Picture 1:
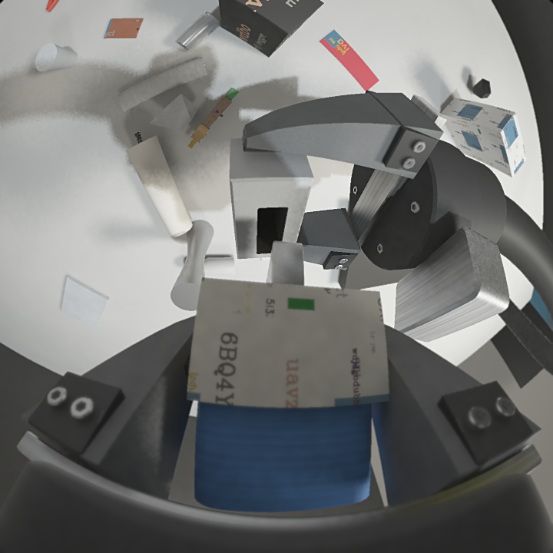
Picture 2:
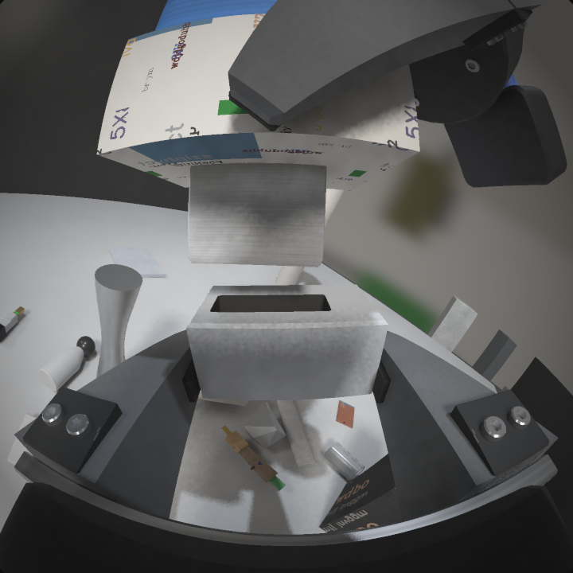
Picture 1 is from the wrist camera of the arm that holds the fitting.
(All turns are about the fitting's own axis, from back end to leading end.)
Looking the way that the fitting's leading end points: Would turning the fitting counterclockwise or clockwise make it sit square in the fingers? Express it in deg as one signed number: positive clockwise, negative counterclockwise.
-8
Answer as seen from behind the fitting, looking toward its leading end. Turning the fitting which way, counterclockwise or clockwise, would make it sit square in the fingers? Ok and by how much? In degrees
Counterclockwise, 8°
